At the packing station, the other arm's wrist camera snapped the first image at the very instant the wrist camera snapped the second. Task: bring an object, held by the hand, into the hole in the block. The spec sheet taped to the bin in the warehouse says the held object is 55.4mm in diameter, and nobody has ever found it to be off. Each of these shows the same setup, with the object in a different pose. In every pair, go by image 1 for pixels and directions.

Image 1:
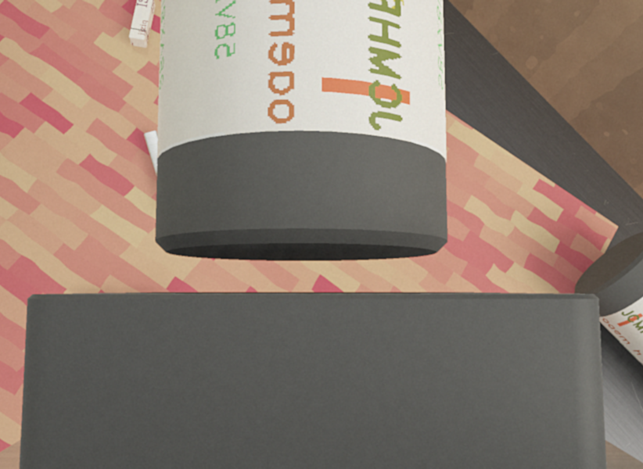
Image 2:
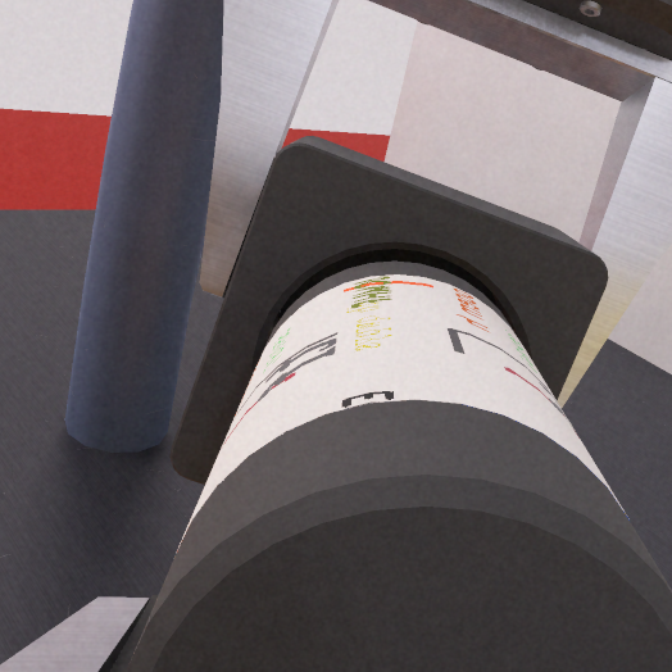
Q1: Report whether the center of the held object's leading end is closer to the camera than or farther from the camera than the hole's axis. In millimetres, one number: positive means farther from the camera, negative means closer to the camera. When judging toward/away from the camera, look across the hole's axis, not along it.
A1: 0.1

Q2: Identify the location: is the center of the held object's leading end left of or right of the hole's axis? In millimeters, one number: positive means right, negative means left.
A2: 0.2

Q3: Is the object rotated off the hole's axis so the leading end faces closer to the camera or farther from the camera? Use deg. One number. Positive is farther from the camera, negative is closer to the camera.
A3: 0

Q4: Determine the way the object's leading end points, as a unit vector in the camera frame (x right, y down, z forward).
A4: [0.00, 1.00, -0.10]

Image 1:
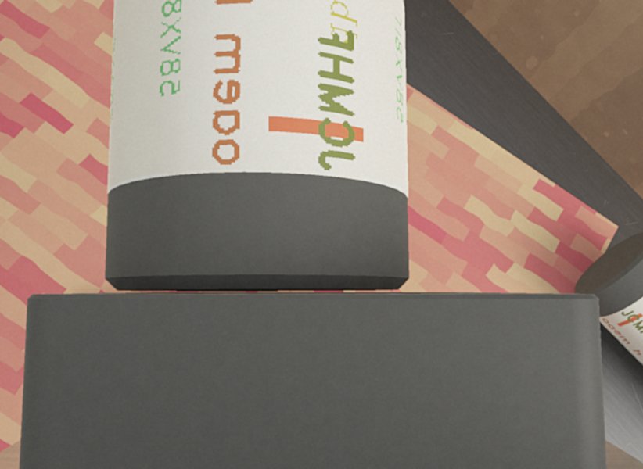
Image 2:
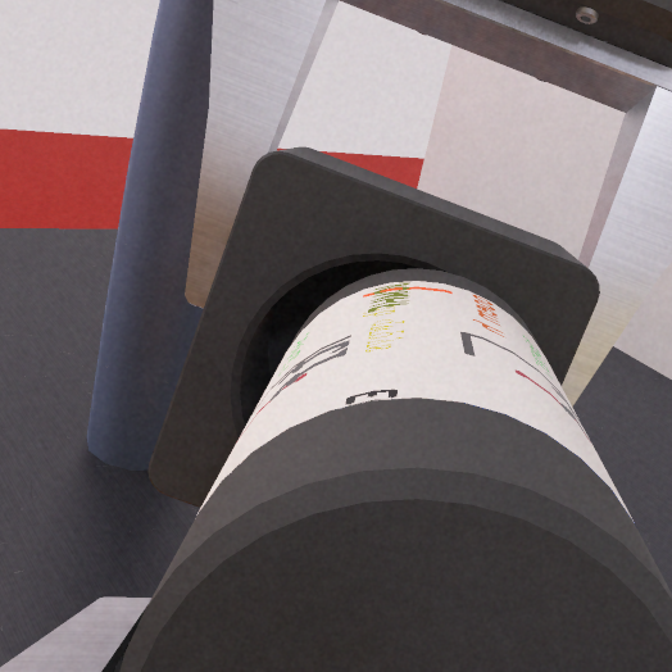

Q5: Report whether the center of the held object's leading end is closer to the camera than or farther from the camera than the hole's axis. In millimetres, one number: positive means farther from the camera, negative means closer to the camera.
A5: -2.2

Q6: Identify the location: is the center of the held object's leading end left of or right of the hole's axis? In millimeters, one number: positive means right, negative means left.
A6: -7.7

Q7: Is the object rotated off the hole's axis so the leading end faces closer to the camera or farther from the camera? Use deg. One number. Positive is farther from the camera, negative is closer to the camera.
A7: -1

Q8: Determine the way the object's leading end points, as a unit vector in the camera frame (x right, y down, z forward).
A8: [0.00, 0.99, -0.11]
